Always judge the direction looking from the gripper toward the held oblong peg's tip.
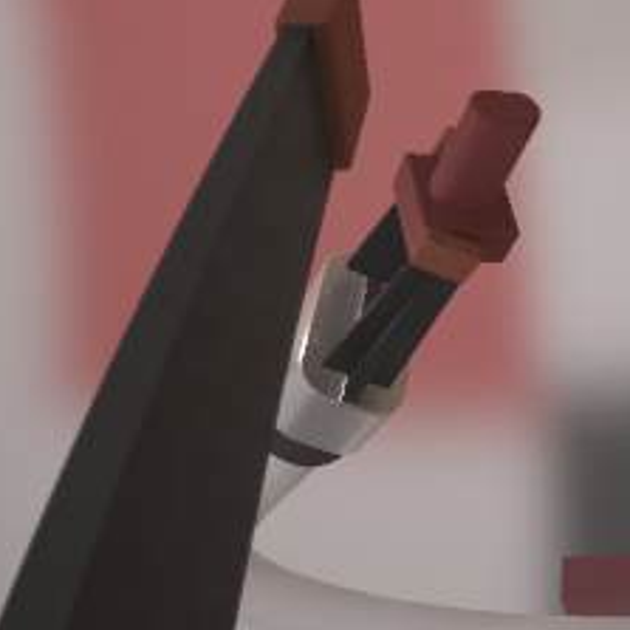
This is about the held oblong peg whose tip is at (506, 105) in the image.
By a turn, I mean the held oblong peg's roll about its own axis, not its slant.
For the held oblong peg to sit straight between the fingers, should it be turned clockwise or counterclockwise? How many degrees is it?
Counterclockwise, 21 deg
